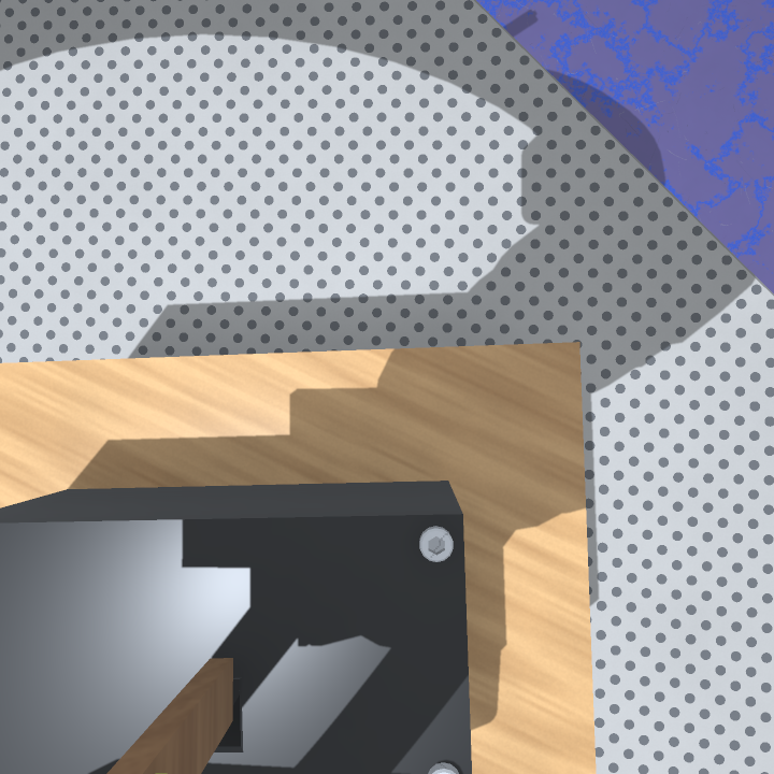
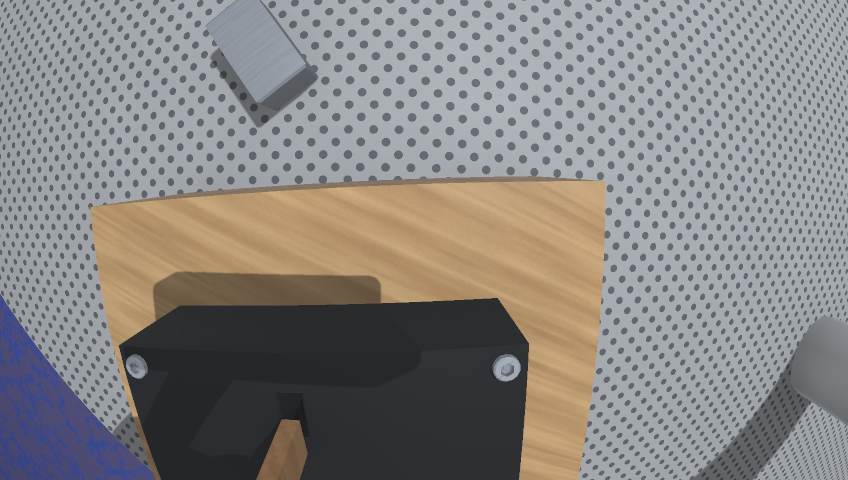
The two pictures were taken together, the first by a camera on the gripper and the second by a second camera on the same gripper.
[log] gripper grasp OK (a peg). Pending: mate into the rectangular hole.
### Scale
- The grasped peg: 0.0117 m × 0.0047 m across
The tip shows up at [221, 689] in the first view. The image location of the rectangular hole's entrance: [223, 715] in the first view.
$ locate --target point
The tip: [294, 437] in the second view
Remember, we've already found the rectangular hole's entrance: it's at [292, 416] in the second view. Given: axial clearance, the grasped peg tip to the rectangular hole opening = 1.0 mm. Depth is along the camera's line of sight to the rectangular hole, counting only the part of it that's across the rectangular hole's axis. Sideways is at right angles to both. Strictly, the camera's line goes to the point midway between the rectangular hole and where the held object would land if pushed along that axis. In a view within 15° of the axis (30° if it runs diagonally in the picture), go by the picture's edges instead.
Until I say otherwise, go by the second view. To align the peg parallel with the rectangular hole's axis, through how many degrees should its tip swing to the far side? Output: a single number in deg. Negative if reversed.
+7
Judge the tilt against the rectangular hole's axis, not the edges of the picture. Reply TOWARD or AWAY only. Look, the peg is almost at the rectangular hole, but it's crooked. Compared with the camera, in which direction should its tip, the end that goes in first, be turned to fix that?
AWAY
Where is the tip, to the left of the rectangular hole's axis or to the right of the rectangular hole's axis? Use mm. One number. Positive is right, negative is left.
+3
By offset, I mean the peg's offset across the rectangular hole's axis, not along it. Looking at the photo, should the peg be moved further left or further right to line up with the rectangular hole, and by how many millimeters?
Further left, 3 mm
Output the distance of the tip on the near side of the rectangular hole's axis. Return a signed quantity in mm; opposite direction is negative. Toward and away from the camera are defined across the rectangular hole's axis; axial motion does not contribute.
-5
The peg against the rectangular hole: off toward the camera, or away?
away
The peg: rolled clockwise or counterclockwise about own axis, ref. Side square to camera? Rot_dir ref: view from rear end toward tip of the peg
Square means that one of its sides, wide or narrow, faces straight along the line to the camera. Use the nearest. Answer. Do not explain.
counterclockwise
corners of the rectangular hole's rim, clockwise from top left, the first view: [206, 681], [237, 681], [239, 748], [208, 748]
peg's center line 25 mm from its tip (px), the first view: [164, 767]
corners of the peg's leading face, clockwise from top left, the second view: [281, 419], [299, 420], [307, 453], [290, 452]
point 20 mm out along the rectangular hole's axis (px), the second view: [271, 465]
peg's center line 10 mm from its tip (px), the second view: [285, 464]
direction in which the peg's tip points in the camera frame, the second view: [0.00, -0.28, 0.96]
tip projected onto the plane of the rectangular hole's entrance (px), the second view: [295, 434]
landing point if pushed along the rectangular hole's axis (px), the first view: [222, 686]
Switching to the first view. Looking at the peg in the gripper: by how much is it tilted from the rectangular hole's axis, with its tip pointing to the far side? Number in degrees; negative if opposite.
+7
